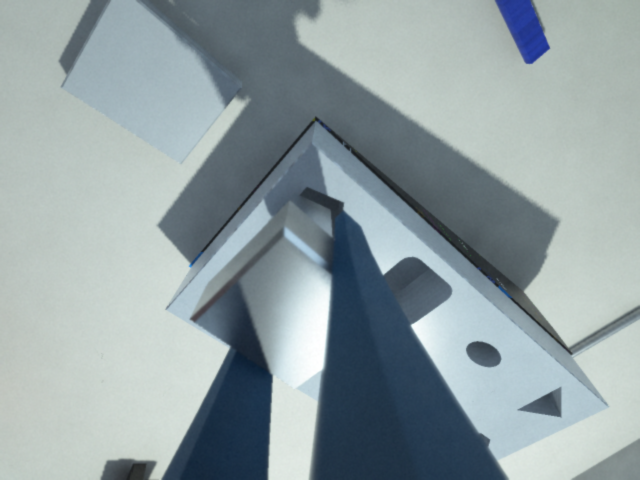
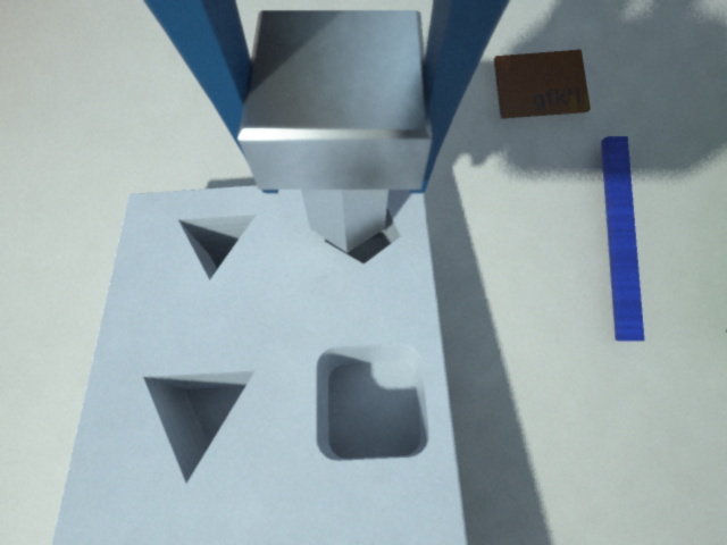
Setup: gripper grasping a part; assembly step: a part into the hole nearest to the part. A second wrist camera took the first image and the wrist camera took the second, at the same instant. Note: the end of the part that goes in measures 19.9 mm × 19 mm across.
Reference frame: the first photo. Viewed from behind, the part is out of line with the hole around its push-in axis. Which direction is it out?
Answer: Clockwise
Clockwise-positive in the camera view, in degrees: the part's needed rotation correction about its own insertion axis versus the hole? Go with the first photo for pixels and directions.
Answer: -3°
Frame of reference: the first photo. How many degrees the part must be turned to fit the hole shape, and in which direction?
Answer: 3° counterclockwise
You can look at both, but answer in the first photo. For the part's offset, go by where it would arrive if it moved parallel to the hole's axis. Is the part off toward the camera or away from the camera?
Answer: away from the camera
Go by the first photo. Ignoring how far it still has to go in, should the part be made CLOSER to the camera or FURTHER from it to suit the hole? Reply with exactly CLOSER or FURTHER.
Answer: CLOSER
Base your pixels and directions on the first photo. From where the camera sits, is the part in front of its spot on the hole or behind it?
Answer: behind
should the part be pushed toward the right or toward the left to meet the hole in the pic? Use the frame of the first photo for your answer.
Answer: toward the right
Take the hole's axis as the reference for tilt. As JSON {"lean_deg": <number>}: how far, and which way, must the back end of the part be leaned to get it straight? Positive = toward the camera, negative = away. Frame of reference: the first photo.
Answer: {"lean_deg": -2}
